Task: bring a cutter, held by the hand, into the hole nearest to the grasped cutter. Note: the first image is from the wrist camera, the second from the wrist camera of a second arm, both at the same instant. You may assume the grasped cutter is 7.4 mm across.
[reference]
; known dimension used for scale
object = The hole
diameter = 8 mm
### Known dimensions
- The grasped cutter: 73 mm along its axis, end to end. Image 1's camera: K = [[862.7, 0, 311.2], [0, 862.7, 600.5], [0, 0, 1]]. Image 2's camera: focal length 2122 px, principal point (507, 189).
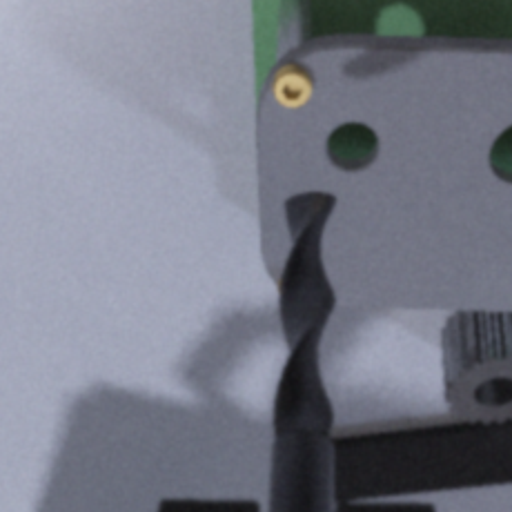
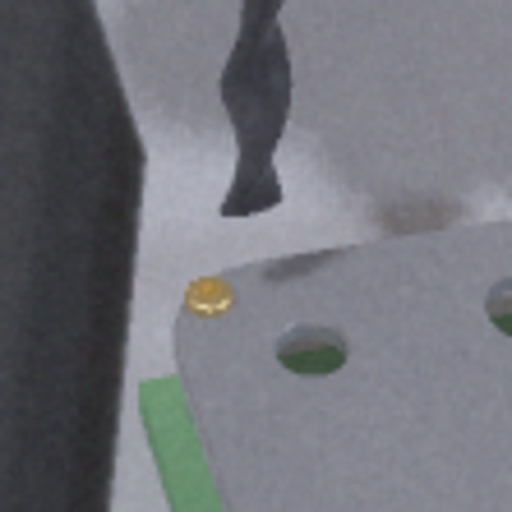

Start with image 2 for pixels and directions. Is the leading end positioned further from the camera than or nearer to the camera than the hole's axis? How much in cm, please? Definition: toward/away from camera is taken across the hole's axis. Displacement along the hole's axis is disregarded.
further, 0.3 cm

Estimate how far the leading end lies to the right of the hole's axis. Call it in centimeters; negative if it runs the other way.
-0.8

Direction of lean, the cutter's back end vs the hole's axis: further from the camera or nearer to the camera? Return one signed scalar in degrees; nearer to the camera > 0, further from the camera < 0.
0

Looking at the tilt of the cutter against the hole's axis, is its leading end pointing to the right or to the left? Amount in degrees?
0°

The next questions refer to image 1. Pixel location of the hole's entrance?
(352, 147)

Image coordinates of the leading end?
(310, 202)

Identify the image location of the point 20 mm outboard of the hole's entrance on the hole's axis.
(353, 243)

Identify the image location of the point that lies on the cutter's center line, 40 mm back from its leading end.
(302, 441)

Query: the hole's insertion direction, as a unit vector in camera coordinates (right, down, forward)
[0.02, -0.90, 0.43]

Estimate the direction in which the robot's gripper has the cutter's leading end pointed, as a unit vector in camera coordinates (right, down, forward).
[0.02, -0.90, 0.43]

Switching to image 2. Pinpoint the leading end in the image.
(250, 204)

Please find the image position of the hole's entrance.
(311, 348)

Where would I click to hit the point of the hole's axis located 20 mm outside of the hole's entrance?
(321, 215)

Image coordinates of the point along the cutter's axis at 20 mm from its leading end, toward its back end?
(256, 56)

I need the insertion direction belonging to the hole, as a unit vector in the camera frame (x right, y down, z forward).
[-0.11, 0.74, 0.66]

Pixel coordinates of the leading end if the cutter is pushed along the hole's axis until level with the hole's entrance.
(245, 324)

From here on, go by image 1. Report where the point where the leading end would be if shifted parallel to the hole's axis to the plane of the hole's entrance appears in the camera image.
(312, 114)

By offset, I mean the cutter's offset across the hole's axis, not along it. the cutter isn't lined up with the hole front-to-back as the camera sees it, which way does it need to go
back, away from the camera

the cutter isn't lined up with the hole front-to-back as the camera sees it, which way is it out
forward, toward the camera
